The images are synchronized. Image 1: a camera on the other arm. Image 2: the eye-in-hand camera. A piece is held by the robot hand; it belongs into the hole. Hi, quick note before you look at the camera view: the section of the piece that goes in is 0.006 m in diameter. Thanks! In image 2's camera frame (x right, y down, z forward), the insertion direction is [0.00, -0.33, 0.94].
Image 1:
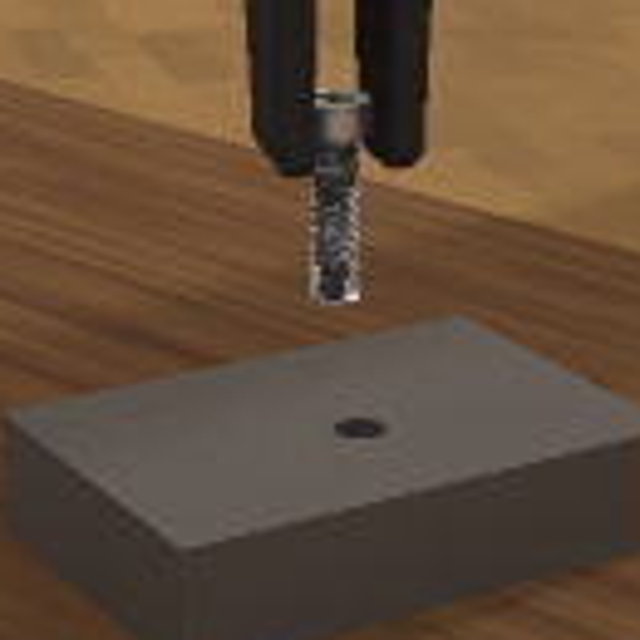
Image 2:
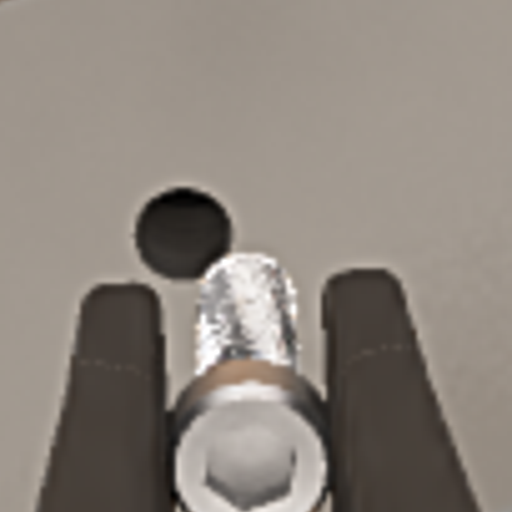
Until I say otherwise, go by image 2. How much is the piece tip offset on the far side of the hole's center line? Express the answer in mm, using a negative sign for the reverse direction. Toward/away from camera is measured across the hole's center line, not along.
-2.9
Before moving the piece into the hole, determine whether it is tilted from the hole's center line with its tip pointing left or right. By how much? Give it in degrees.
0 deg
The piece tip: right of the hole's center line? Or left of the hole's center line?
right
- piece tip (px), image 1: [333, 296]
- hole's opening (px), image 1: [360, 428]
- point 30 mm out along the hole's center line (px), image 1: [363, 197]
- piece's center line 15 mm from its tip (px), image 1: [334, 177]
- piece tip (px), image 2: [246, 297]
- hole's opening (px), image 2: [183, 235]
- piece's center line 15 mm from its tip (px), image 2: [248, 394]
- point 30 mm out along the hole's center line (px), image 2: [177, 415]
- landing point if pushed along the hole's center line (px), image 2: [244, 194]
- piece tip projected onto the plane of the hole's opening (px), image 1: [332, 439]
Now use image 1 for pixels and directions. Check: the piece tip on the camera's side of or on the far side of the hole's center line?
camera's side
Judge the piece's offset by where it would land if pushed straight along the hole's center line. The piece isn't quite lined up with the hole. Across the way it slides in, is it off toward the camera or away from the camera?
toward
